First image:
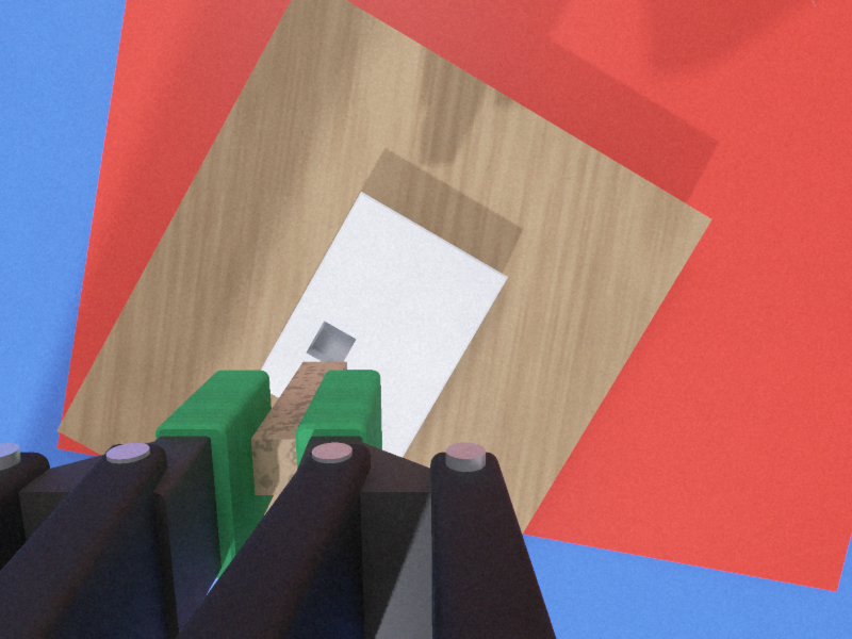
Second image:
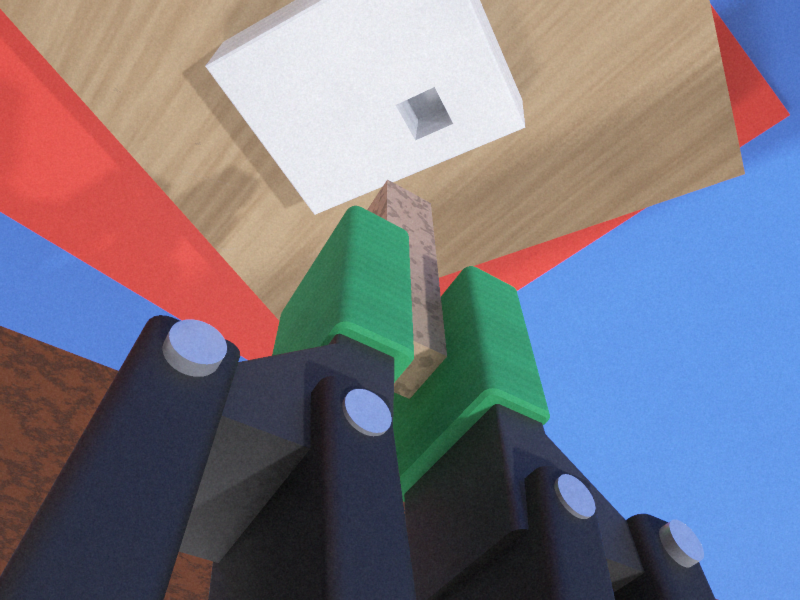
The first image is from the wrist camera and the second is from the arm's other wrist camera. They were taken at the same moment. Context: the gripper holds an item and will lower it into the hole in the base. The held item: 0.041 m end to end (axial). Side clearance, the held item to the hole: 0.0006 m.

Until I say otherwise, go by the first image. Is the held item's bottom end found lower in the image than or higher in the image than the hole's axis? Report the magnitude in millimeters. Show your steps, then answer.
Tip at (325, 382), hole at (331, 345)
Gap along the axis ≈ 45.4 mm
Pushed straight in, it lands at (347, 353)
Its miss has a component of 7.6 px down in the image
Scale that way ≈ 3.58 px/mm
Offset = 7.6 / 3.58 = 2.1 mm
=> lower, 2.1 mm

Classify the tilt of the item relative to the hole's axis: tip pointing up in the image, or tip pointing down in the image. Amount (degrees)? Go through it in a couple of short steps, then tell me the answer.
Tip at (325, 382)
30 mm back along its center line: (297, 438)
If it were straight, that would be at (302, 414)
The difference has a component of 25.1 px down in the image
At about 5.89 px/mm, that's 25.1 / 5.89 = 4.3 mm
Its tail end leans asin(4.3 / 30) = 8° that way, so its tip points up in the image
=> up, 8°

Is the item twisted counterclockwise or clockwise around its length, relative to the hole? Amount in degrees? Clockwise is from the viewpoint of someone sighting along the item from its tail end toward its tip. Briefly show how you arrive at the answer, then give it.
Across its tip, its midline runs from (304, 382) to (347, 382)
Matched to the hole, that would run from (306, 371) to (345, 392)
So it's rolled about 30° counterclockwise
=> counterclockwise, 30°

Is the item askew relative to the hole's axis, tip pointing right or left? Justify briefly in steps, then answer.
Tip at (325, 382)
30 mm back along its center line: (297, 438)
If it were straight, that would be at (302, 414)
The difference has a component of 5.4 px left
At about 6.01 px/mm, that's 5.4 / 6.01 = 0.9 mm
Its tail end leans asin(0.9 / 30) = 2° that way, so its tip points right
=> right

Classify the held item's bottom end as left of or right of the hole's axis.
right

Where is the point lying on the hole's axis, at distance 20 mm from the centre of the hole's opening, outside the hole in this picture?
(321, 355)

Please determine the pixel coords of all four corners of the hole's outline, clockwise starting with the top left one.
(324, 320), (356, 339), (338, 371), (305, 352)

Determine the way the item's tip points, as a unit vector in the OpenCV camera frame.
[0.01, -0.22, 0.97]

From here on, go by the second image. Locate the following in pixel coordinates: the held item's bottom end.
(395, 210)

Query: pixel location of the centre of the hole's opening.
(424, 114)

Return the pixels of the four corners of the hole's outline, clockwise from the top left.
(395, 105), (434, 86), (453, 123), (415, 140)

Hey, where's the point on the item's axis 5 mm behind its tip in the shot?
(396, 224)

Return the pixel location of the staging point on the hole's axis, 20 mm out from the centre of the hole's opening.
(419, 158)

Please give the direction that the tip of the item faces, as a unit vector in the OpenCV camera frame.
[-0.01, -0.61, 0.80]

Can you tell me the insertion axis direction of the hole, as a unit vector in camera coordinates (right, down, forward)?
[0.09, -0.68, 0.72]

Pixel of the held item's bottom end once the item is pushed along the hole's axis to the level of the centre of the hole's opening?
(413, 97)

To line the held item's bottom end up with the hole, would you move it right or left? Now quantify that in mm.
right, 3.1 mm

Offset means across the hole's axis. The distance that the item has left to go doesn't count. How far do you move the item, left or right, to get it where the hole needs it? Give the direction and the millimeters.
3.1 mm right
